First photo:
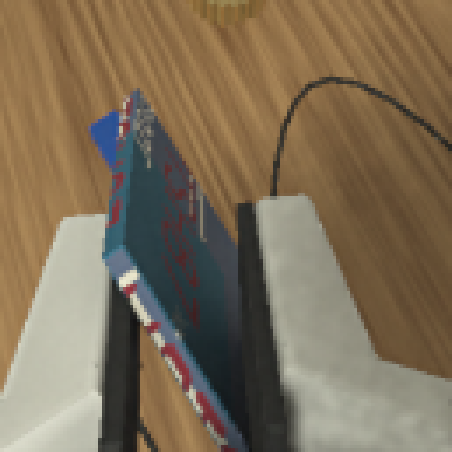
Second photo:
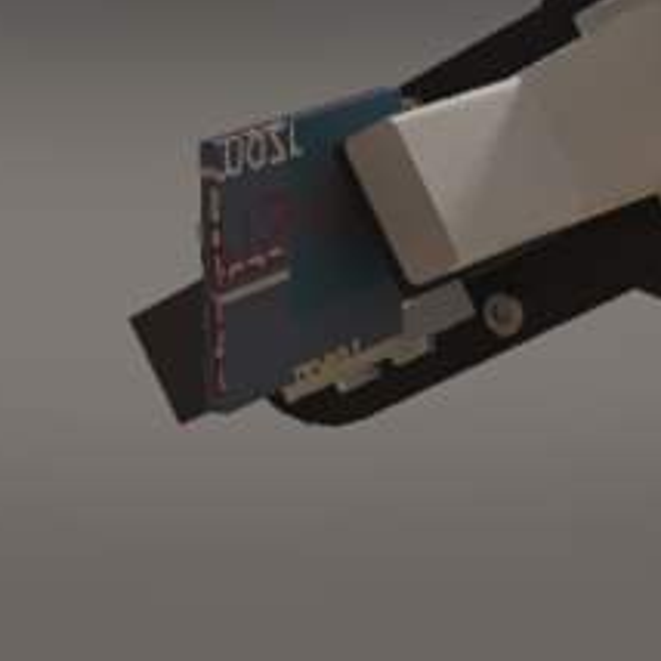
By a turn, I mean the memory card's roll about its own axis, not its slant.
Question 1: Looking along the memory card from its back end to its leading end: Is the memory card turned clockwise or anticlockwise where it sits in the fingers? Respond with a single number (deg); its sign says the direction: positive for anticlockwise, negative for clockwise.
30
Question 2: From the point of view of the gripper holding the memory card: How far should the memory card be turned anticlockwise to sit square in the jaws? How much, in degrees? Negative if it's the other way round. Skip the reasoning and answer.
-30
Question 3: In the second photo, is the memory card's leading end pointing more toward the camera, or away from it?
Toward
